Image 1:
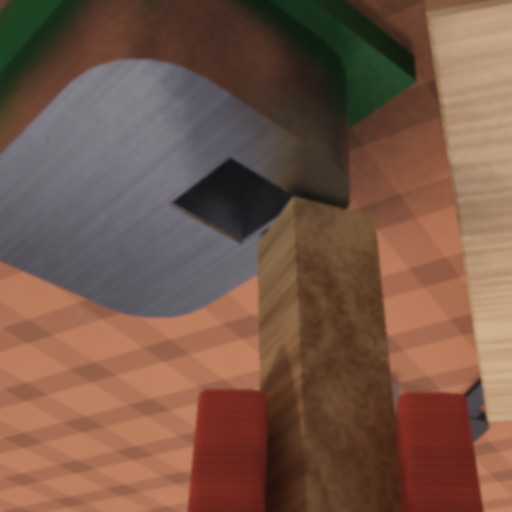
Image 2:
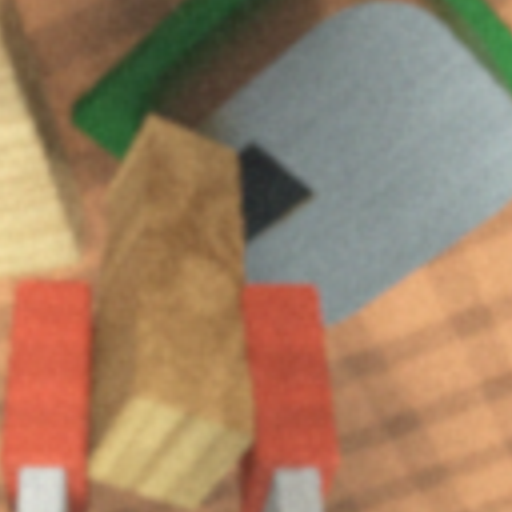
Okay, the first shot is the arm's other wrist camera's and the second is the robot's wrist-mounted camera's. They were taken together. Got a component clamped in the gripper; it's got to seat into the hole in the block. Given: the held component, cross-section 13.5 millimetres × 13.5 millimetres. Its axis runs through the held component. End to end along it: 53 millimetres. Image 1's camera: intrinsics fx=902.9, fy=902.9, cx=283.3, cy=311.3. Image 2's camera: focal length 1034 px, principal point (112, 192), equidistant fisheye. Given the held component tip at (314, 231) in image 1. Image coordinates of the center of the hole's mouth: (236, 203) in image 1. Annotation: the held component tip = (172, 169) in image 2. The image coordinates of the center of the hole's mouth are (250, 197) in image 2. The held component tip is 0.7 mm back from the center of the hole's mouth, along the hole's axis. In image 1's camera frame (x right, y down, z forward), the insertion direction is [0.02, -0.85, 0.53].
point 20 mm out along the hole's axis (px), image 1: (230, 319)
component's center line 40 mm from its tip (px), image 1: (329, 483)
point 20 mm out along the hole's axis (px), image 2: (263, 289)
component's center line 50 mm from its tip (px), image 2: (166, 431)
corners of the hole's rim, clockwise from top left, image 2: (184, 198), (252, 142), (314, 195), (247, 247)
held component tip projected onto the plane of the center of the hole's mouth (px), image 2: (172, 166)
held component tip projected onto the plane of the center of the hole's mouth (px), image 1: (314, 227)
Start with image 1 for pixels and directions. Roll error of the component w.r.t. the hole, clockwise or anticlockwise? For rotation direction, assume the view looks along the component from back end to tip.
anticlockwise
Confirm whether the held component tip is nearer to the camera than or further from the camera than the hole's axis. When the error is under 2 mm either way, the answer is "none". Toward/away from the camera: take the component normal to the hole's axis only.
further
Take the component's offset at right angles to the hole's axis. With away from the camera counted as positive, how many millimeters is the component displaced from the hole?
5.2 mm
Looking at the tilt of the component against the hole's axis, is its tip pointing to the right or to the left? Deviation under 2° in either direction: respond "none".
left
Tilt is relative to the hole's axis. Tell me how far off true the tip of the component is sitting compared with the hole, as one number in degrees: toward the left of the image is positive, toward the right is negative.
3°
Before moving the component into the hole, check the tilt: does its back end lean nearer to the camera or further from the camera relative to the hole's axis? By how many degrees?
further, 3°
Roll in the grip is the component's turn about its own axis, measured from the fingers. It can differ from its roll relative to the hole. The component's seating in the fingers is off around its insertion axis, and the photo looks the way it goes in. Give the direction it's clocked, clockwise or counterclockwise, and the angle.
clockwise, 24°
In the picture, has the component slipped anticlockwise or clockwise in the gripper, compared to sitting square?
clockwise
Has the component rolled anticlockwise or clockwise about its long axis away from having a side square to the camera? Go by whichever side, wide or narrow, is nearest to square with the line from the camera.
clockwise
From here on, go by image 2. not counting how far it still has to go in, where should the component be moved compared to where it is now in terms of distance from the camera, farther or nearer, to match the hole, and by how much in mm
farther, 7.1 mm
